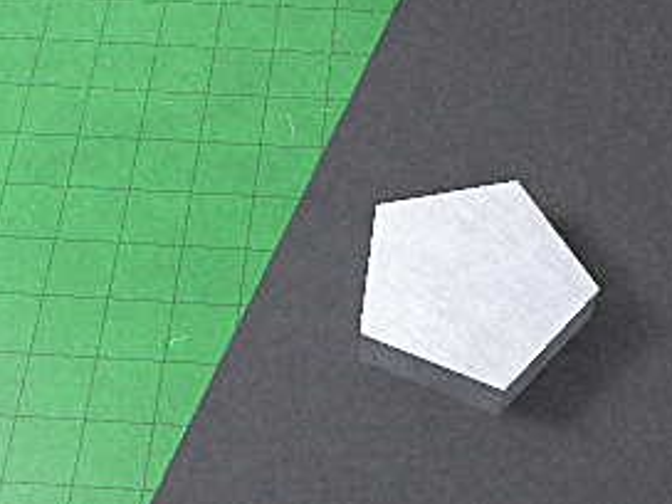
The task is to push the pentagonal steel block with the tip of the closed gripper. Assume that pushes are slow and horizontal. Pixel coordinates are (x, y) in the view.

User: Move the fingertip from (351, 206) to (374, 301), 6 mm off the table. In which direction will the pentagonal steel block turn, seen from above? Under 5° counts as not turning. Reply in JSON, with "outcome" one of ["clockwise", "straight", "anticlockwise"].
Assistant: {"outcome": "anticlockwise"}

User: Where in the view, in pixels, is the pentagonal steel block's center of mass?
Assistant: (469, 291)
